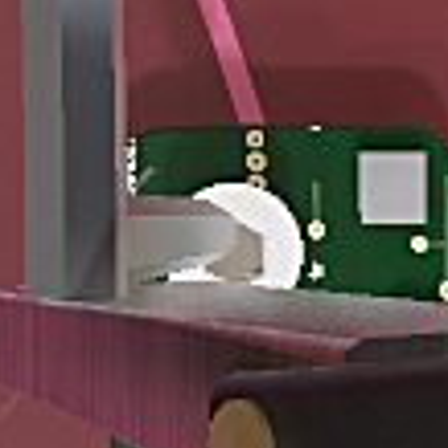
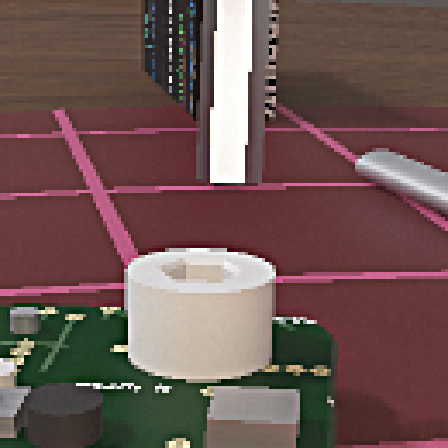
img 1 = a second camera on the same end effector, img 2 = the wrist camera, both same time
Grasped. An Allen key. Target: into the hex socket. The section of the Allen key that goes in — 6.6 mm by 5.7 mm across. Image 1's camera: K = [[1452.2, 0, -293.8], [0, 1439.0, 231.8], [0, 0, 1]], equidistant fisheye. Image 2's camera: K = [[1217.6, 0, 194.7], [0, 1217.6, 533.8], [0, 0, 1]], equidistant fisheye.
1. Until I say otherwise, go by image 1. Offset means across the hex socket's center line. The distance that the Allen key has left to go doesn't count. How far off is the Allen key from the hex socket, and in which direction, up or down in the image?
2.3 mm up

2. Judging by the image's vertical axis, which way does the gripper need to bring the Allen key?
Down

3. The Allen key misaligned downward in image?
No

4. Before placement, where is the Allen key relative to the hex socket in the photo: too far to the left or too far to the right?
It's too far to the left.

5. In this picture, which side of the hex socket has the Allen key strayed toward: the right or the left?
It has strayed toward the left.

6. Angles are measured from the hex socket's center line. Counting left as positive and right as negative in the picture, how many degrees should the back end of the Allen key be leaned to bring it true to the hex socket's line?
-9°
